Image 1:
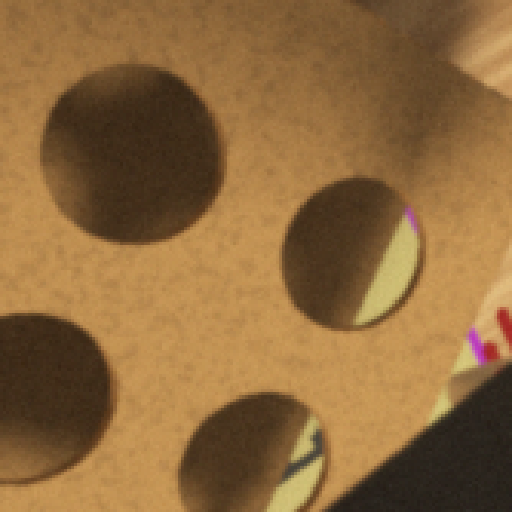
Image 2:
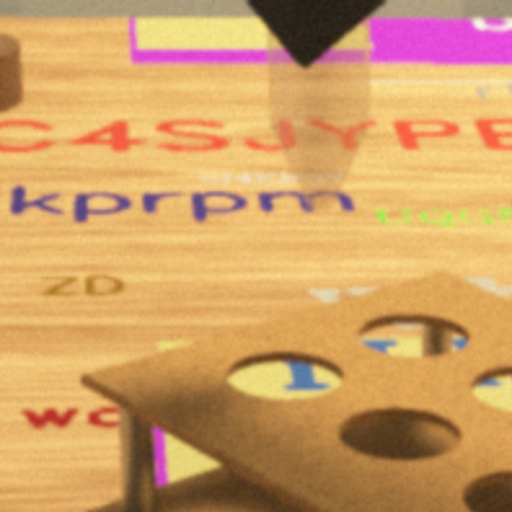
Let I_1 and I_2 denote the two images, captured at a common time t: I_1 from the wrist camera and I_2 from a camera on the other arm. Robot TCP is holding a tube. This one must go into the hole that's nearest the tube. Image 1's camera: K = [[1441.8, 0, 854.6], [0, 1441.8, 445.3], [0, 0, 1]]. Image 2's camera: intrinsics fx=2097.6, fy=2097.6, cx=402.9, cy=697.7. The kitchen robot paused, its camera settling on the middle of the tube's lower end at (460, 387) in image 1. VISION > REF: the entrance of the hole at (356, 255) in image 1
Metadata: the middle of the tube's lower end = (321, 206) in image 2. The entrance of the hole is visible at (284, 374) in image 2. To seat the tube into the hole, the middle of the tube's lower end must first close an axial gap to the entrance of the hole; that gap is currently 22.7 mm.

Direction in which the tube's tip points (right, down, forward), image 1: [-0.74, -0.25, 0.62]
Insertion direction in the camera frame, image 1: [-0.74, -0.32, 0.60]
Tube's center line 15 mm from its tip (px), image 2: (319, 100)
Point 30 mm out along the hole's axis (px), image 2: (286, 166)
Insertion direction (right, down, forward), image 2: [-0.03, 0.85, 0.53]
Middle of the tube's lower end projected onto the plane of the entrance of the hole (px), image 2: (318, 359)
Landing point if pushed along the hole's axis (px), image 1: (337, 323)
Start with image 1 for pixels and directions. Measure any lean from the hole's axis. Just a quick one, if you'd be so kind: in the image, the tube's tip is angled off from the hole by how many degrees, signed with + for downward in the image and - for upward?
+3.6°
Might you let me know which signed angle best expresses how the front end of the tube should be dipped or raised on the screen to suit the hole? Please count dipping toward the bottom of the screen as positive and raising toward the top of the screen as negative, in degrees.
-3.6°
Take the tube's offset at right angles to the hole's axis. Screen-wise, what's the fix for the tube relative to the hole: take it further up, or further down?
Take it further up on the screen.
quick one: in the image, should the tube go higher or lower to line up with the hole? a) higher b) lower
a
